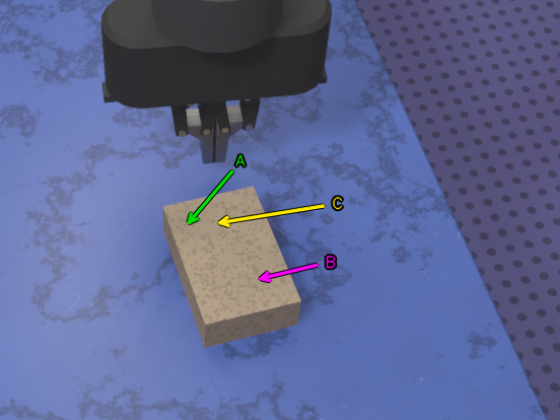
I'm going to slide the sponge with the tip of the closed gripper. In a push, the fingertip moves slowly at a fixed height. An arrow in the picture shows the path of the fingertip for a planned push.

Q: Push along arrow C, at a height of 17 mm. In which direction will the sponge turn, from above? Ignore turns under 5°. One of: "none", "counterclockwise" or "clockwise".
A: counterclockwise
